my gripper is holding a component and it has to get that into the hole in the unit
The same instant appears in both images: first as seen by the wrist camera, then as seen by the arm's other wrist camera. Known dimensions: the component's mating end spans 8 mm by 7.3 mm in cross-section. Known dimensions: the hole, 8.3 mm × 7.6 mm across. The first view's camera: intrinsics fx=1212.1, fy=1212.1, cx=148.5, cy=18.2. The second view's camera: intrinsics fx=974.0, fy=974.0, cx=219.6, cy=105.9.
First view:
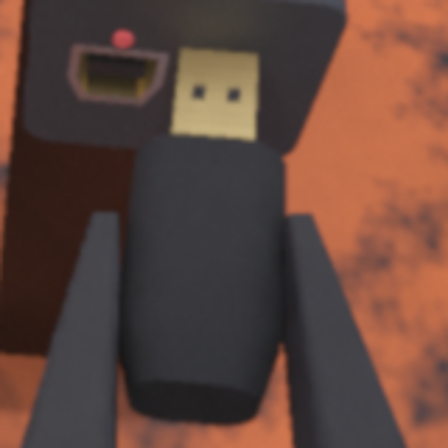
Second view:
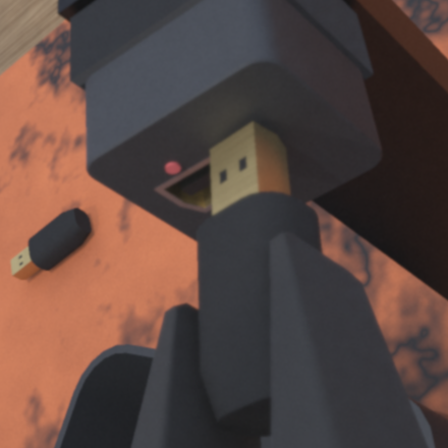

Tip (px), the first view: (218, 71)
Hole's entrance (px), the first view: (115, 76)
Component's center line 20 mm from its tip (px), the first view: (205, 236)
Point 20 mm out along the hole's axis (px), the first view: (107, 241)
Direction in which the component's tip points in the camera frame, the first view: [0.10, -0.76, 0.65]
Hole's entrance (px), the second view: (203, 187)
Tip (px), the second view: (251, 145)
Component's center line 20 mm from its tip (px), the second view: (260, 280)
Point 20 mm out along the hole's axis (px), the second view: (218, 316)
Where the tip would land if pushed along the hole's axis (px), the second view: (250, 142)
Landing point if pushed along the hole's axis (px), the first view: (218, 68)

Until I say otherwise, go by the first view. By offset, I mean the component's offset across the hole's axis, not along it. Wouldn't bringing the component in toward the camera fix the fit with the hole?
No

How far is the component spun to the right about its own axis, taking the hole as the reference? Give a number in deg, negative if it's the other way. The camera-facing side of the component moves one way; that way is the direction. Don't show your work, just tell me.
-8

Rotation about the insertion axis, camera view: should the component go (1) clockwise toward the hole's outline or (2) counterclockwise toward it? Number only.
1

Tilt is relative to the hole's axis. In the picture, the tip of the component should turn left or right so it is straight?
left

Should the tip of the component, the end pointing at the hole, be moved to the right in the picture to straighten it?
No

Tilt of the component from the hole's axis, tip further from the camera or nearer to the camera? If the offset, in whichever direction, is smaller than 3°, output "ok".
ok

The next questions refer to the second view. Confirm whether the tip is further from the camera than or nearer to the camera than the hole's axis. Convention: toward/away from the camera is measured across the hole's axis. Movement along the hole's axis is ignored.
Nearer
